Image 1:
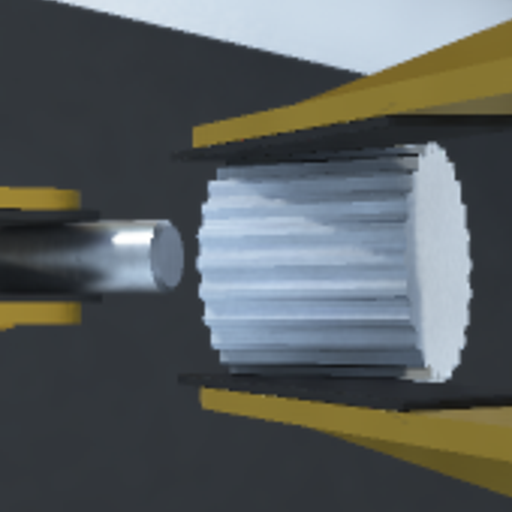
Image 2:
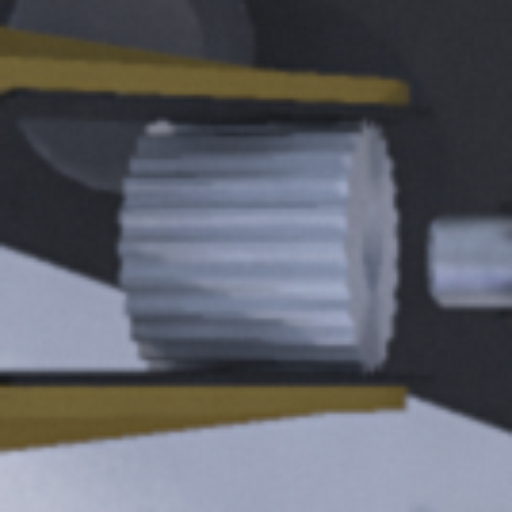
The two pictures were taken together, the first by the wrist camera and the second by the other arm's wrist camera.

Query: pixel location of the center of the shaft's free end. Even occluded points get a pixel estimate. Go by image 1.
x=171, y=256

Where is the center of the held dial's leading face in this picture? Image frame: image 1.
x=241, y=266

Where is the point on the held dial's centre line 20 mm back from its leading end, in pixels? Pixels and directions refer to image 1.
x=430, y=262

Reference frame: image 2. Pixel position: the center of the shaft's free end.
x=434, y=260

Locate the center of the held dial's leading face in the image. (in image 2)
x=372, y=247

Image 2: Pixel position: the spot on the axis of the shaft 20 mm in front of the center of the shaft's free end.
x=220, y=260

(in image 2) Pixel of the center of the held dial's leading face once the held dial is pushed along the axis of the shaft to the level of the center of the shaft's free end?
x=442, y=247

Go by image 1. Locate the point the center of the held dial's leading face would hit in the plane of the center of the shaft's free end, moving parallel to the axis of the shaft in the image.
x=185, y=267

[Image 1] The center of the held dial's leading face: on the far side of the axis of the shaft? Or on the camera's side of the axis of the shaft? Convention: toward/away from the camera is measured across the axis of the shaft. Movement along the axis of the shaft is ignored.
Far side

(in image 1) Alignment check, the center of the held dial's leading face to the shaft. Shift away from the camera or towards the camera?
Towards

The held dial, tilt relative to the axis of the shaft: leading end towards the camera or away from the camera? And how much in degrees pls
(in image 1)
0 deg

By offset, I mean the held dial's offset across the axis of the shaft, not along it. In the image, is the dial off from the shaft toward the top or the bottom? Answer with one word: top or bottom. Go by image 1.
bottom

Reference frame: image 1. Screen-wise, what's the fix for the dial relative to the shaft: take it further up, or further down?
Take it further up on the screen.

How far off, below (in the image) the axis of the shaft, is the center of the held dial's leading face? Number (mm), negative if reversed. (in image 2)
-1

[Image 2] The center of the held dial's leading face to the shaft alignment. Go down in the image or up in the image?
Down
